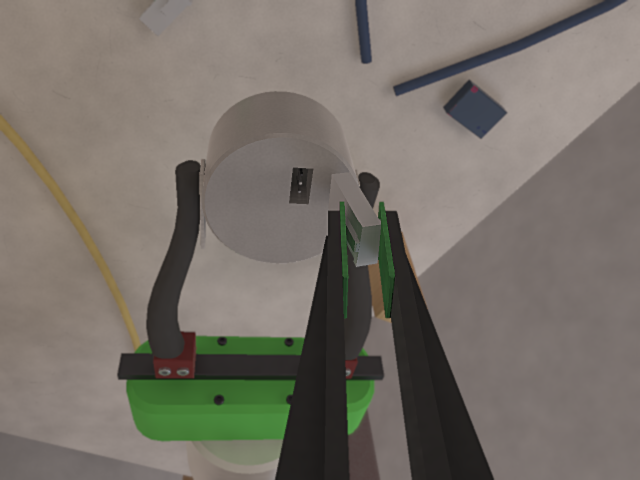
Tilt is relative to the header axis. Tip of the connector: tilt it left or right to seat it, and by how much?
Right by 11.2°
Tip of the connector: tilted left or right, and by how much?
Left by 11.2°
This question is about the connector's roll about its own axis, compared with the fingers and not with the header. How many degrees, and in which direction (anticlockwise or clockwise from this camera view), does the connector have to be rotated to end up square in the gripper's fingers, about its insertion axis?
4.8°, anticlockwise
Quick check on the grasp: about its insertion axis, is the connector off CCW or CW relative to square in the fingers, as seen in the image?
CW
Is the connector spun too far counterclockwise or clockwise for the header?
Counterclockwise
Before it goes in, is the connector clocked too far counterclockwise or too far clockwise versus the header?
counterclockwise
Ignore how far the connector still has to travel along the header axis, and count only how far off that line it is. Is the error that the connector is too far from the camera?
Yes
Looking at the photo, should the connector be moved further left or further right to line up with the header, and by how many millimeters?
Further left, 10.7 mm
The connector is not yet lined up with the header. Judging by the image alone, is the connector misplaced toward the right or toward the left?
Toward the right
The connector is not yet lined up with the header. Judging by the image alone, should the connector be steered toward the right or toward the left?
Toward the left
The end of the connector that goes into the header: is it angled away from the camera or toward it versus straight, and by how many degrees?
Toward the camera, 4.5°
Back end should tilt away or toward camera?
toward
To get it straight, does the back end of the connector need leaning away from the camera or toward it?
Toward the camera
